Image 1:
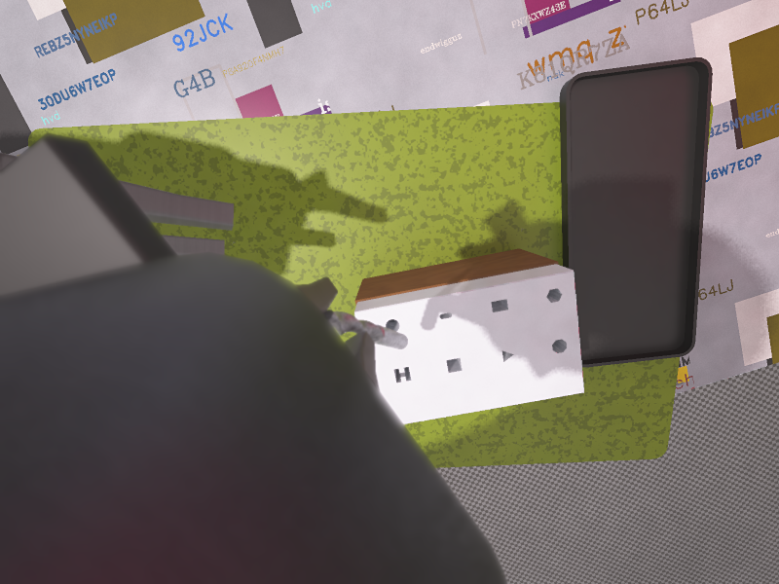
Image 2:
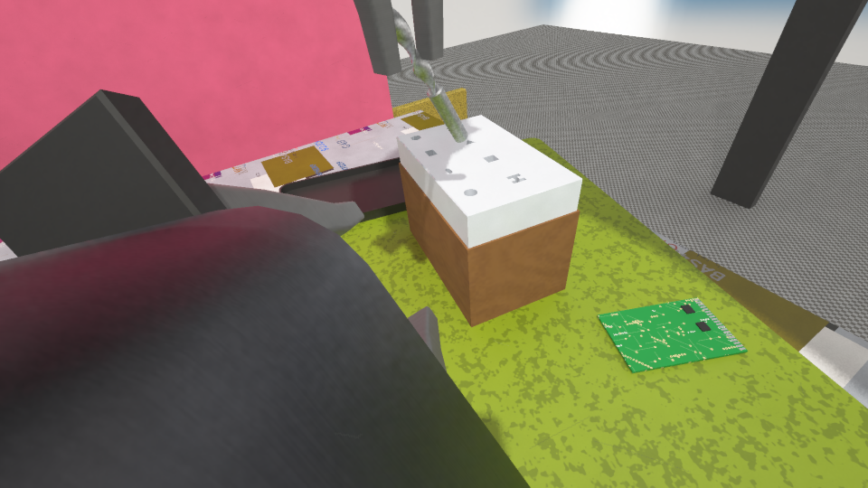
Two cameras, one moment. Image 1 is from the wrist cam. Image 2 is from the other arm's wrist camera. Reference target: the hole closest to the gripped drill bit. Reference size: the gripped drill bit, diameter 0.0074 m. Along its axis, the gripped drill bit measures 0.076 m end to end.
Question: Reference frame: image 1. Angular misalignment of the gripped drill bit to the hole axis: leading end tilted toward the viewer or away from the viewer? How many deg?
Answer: Away, 27 degrees
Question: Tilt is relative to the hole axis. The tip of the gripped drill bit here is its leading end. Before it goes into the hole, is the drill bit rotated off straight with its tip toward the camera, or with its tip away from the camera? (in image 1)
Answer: It's rotated with its tip away from the camera.
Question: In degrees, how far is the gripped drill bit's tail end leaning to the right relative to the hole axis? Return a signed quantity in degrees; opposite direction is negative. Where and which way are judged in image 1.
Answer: -17
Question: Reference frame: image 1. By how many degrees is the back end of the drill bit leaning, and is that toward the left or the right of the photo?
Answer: 17°, toward the left.
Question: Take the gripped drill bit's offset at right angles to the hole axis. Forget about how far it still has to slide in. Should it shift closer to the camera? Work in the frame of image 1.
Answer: No
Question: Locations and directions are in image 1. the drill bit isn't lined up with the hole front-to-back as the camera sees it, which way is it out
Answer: forward, toward the camera
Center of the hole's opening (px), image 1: (392, 326)
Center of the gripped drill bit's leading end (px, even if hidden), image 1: (400, 341)
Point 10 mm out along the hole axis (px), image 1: (392, 332)
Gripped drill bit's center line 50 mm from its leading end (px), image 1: (358, 328)
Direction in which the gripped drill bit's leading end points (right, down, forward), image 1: [0.32, 0.21, 0.92]
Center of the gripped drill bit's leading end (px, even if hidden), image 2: (461, 137)
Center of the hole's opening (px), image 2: (470, 192)
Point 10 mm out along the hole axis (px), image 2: (470, 176)
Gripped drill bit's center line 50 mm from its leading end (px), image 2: (417, 60)
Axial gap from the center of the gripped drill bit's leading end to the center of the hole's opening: 31.3 mm
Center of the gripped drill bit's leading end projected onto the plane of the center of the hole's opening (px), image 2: (464, 190)
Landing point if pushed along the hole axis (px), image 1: (399, 321)
